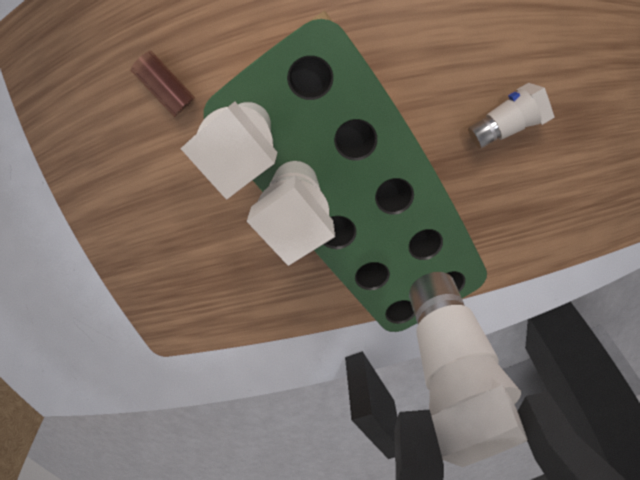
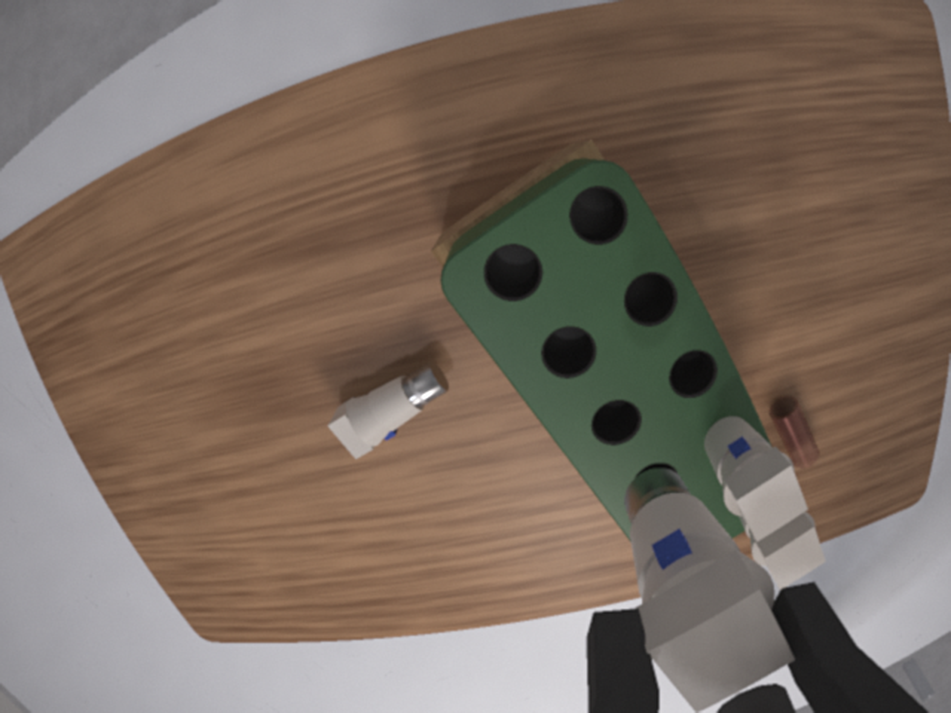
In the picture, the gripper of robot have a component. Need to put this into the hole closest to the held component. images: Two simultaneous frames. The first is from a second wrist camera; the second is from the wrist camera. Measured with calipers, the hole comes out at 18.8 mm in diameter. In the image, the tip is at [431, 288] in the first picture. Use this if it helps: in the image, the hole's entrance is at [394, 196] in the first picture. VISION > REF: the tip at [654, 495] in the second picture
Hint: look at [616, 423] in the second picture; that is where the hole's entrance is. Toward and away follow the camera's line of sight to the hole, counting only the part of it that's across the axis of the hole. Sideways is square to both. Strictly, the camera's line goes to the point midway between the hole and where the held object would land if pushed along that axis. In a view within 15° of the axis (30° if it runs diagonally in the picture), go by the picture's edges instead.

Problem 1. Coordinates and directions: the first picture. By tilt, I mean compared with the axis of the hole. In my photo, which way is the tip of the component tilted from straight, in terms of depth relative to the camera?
Toward the camera

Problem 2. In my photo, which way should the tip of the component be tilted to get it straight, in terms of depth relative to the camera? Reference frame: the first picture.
Away from the camera

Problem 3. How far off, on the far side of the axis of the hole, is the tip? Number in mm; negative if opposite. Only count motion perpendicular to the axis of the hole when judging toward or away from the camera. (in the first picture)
+10.2

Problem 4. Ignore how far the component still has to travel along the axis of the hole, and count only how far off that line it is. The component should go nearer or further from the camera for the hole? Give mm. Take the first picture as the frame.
Nearer, 10.2 mm.
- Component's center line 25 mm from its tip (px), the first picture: [450, 340]
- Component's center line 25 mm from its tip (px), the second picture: [676, 543]
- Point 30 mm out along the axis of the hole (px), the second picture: [633, 464]
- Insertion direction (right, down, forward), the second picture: [0.03, -0.37, 0.93]
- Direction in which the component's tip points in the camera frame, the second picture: [0.07, -0.25, 0.97]
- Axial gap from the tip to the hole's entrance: 61.8 mm
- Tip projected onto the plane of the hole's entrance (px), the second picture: [612, 399]
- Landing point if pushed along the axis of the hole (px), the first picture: [397, 214]

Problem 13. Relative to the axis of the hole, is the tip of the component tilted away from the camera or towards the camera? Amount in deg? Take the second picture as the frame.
8° away

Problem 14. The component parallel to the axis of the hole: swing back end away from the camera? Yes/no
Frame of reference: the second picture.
Yes
